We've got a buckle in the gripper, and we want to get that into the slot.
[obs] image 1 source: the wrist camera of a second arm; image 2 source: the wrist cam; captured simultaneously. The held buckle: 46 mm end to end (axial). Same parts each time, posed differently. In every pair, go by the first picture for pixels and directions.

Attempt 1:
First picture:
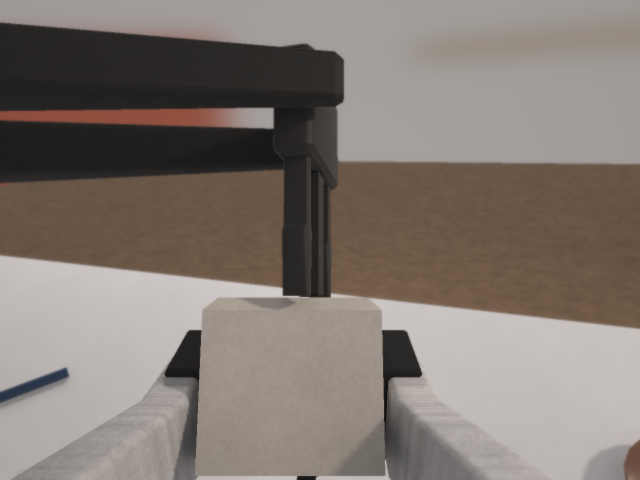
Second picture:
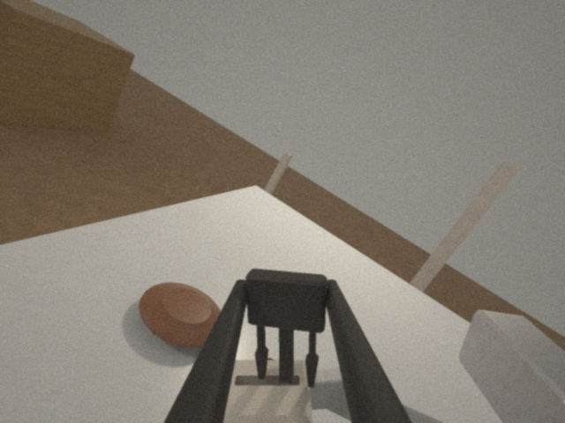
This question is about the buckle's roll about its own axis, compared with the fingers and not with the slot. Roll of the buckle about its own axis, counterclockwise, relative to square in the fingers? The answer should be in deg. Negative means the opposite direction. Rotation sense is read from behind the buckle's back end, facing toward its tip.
-12

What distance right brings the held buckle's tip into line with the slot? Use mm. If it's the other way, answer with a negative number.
0

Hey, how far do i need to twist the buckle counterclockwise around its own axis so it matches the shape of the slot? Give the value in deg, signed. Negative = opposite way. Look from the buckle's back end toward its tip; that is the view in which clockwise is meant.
12

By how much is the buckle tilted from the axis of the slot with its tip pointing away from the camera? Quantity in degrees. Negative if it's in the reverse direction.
0

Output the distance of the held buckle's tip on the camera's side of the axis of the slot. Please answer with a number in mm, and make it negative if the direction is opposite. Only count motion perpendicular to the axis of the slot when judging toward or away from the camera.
8

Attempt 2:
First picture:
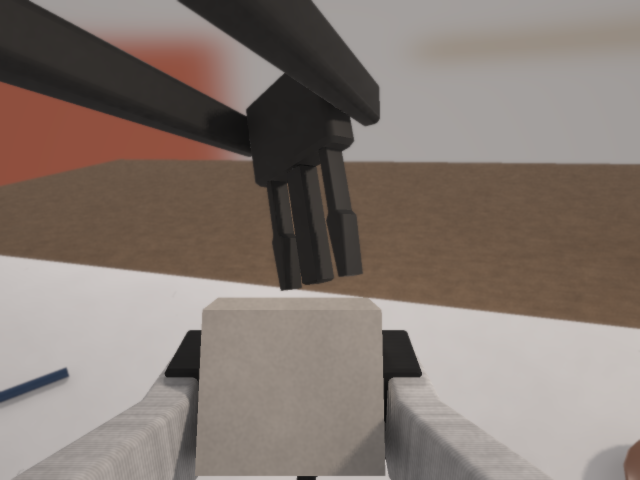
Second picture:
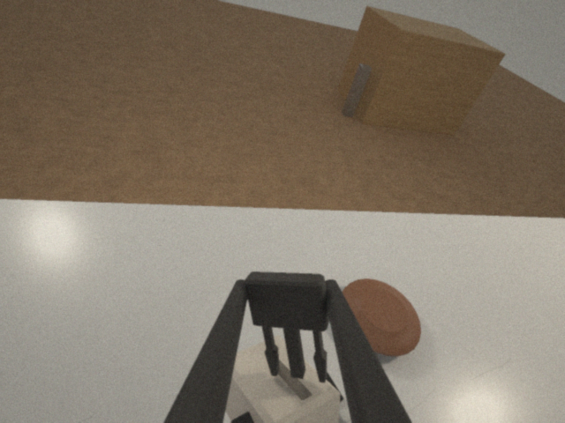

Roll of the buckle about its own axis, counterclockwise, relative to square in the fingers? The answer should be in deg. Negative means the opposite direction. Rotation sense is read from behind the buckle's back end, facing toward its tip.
-16

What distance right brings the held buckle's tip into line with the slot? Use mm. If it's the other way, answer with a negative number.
-2

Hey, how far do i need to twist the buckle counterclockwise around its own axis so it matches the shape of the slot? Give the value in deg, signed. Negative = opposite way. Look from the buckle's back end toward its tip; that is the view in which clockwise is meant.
-39

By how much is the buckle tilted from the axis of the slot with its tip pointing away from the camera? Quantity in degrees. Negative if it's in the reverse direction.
-1

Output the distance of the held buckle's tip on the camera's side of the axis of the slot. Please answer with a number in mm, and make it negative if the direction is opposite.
4

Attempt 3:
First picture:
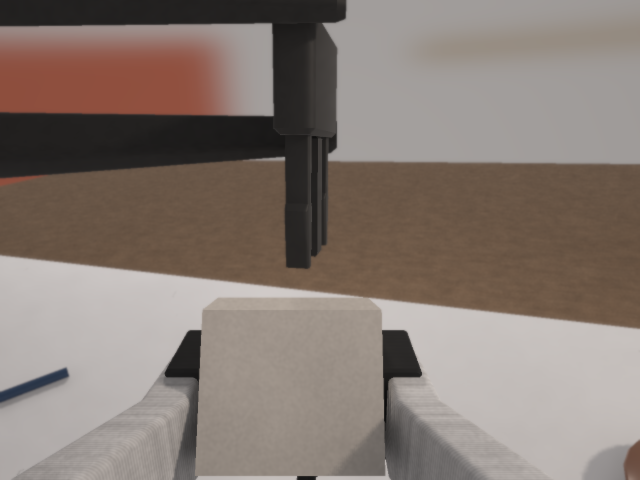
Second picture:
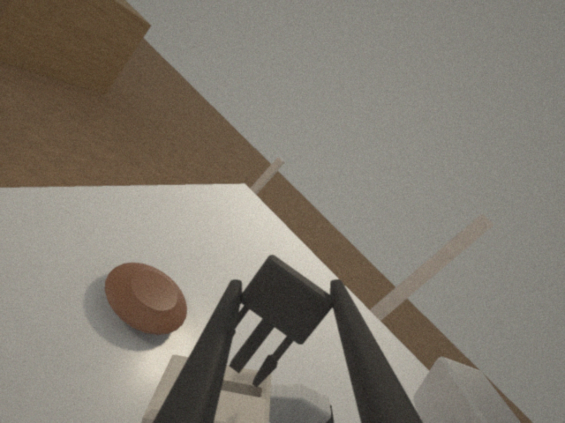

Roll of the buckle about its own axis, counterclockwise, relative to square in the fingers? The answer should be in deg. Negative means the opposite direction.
-10

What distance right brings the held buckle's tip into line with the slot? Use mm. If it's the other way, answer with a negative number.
0

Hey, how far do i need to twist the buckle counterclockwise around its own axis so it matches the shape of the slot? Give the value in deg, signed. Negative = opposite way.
10

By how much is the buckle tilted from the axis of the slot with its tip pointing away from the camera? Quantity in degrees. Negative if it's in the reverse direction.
21

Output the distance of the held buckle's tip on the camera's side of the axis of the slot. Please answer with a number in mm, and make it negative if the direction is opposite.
0

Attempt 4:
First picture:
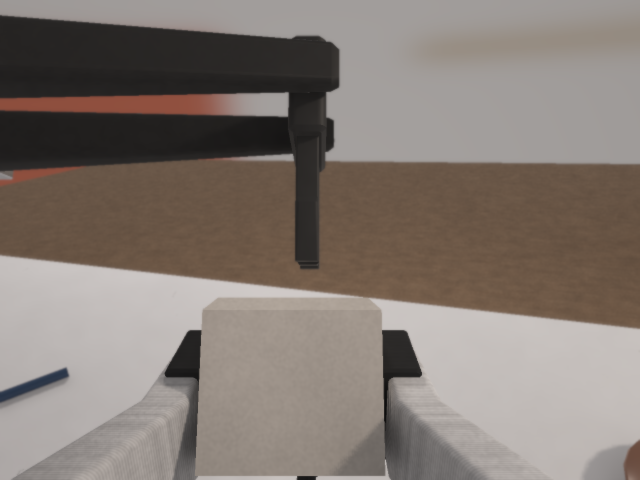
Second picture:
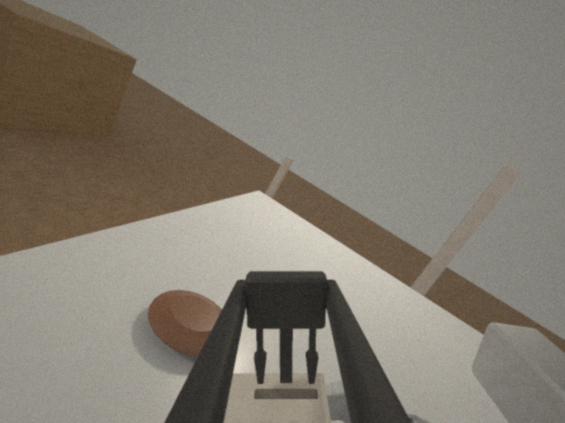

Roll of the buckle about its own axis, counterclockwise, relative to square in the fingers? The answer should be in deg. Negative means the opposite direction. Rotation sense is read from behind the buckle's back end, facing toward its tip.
0

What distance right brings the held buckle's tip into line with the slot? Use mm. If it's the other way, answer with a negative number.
0

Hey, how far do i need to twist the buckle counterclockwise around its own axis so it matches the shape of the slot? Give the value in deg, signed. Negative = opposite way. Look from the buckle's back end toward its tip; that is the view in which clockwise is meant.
0

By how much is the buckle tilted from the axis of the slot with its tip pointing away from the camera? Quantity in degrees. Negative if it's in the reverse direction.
0

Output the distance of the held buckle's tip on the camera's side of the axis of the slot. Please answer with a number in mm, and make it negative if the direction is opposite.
0

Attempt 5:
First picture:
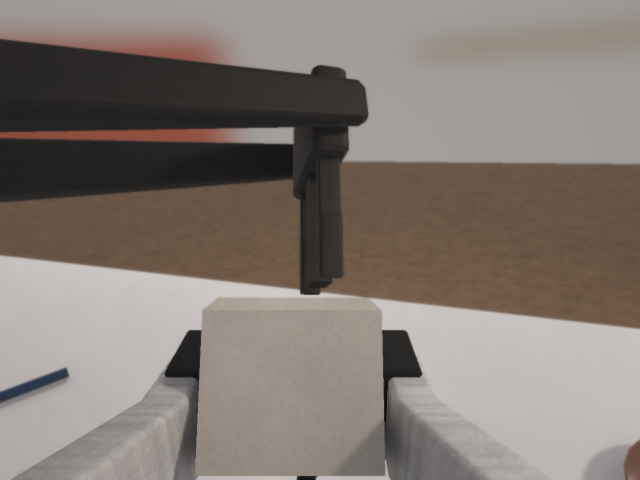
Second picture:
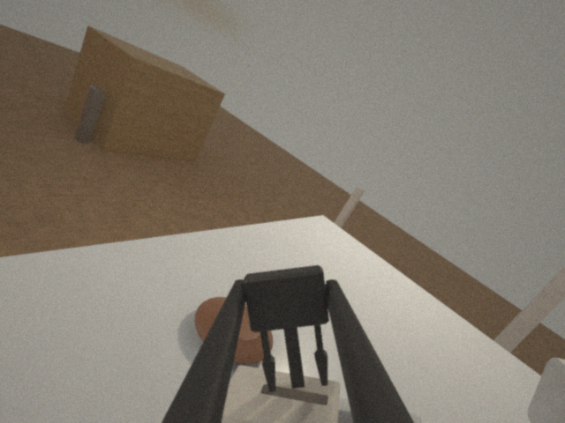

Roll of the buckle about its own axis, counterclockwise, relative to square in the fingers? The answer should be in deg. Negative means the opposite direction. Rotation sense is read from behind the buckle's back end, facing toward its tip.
0

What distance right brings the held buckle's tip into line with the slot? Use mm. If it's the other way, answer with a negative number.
-2

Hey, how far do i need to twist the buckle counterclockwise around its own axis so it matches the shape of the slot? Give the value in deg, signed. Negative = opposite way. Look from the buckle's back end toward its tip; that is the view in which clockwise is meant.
-13

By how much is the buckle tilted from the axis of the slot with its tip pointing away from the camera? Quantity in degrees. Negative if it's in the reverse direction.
-9

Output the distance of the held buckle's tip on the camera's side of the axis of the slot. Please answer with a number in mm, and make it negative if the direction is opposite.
1
